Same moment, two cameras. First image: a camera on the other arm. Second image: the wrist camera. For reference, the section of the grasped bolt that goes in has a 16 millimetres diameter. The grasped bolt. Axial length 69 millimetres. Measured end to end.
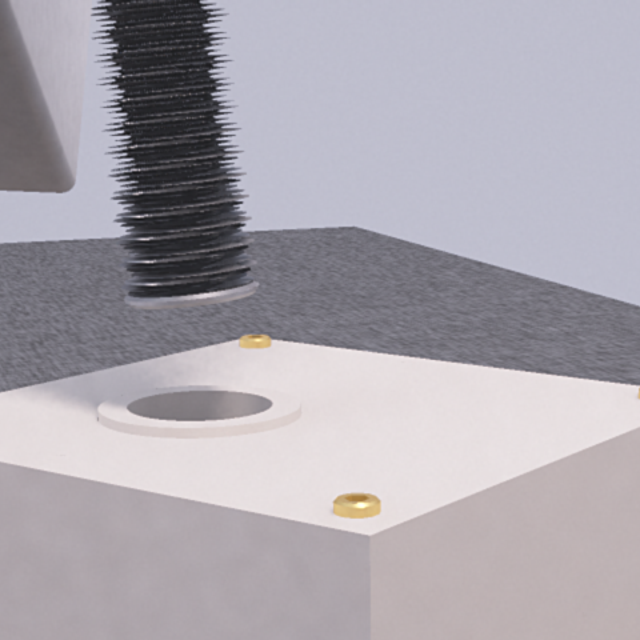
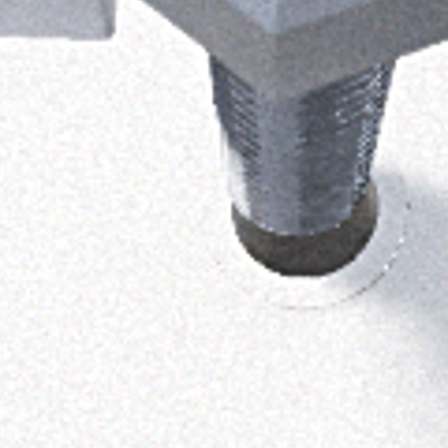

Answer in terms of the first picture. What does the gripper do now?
Swing the grasped bolt's back end 5° right, pivoting on its tip. Move the grasped bolt 1 mm right and 1 mm to the far side. Then slide it straight in.
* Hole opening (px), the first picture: [200, 405]
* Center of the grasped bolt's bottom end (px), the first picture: [192, 298]
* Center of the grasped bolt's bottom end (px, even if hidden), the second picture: [297, 167]
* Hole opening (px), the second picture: [304, 206]
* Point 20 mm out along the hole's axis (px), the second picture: [291, 156]
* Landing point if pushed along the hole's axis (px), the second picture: [305, 197]
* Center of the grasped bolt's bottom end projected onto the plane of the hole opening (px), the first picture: [195, 406]

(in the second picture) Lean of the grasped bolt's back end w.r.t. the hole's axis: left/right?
Right

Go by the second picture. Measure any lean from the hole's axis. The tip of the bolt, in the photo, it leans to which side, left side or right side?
left
